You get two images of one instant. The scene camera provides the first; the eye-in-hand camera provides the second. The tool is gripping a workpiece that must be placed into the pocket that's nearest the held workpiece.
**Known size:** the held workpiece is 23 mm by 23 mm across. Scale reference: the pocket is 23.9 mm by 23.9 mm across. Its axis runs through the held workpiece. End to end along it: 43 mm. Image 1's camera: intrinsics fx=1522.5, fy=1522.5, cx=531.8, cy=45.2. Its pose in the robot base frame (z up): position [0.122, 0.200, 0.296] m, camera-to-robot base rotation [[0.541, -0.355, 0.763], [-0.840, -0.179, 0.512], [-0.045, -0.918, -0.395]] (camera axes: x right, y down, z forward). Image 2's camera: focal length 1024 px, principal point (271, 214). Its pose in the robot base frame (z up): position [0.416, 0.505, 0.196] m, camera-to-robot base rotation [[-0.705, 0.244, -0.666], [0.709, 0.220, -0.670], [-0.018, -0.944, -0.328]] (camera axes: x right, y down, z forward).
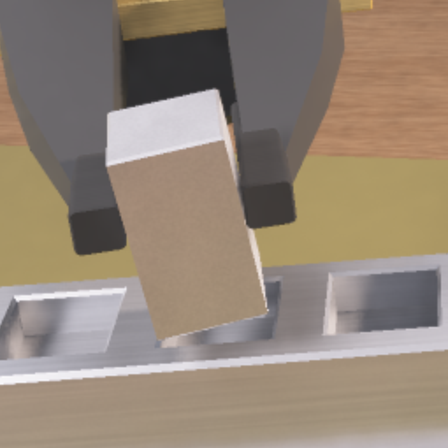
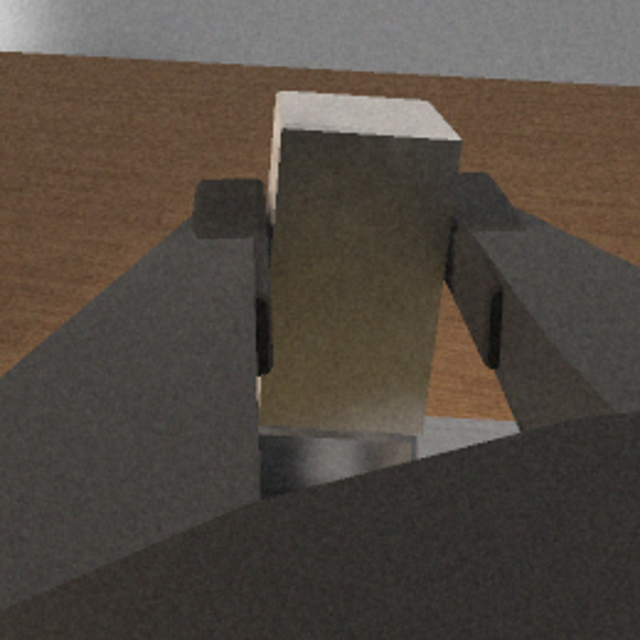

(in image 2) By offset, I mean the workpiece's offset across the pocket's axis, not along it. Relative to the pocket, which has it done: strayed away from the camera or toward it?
away

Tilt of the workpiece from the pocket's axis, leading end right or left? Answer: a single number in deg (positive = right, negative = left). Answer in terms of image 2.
-5.2

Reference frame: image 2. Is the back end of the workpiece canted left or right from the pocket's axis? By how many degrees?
right, 5.2°

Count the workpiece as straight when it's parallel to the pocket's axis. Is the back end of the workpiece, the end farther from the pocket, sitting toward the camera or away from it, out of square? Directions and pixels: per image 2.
Away from it

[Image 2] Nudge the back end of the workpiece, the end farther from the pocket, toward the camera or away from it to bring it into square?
Toward the camera

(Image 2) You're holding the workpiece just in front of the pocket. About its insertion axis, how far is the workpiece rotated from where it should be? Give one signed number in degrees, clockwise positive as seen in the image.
-9.6°
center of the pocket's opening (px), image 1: (221, 310)
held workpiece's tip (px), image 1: (211, 298)
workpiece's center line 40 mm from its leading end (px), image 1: (167, 137)
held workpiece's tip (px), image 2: (333, 394)
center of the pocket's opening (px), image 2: (326, 477)
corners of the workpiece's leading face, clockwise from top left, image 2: (259, 358), (395, 366), (417, 435), (261, 427)
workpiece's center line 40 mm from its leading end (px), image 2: (360, 133)
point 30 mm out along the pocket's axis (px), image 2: (326, 285)
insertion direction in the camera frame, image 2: [0.02, 0.94, 0.33]
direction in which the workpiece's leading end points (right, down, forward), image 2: [-0.08, 0.95, 0.30]
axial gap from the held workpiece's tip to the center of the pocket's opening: 9 mm
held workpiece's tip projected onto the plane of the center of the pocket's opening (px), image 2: (333, 445)
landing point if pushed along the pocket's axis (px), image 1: (216, 332)
